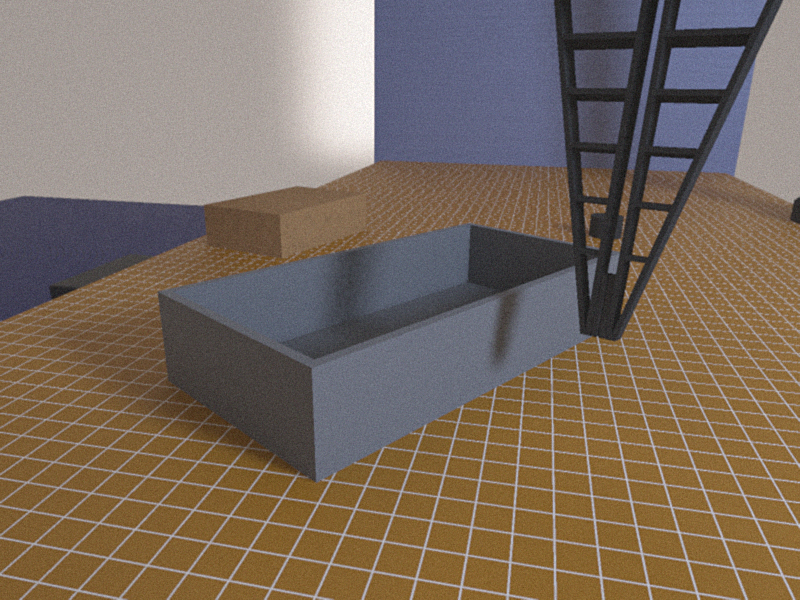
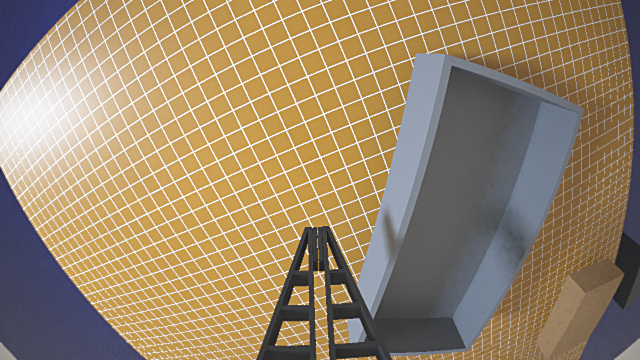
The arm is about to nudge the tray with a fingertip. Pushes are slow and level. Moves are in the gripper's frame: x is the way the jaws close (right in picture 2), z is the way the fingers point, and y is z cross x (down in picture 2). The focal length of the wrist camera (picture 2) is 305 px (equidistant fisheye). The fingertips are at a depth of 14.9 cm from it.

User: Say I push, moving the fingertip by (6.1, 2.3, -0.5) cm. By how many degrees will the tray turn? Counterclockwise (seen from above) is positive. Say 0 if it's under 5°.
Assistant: 13

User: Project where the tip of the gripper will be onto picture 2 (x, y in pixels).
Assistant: (427, 260)
